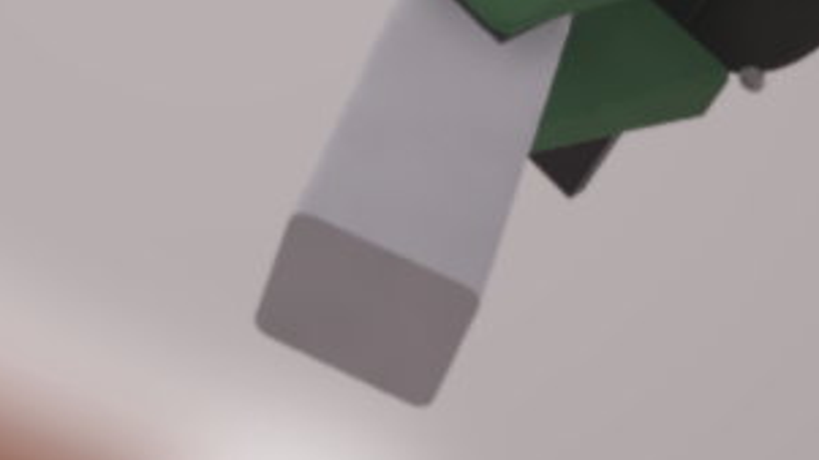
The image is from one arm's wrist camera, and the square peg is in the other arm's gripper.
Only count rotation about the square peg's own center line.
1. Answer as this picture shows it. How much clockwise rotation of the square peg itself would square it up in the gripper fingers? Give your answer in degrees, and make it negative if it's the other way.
5.0

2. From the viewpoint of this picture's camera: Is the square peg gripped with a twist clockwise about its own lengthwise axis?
No

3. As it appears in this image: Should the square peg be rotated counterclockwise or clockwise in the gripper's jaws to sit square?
Clockwise
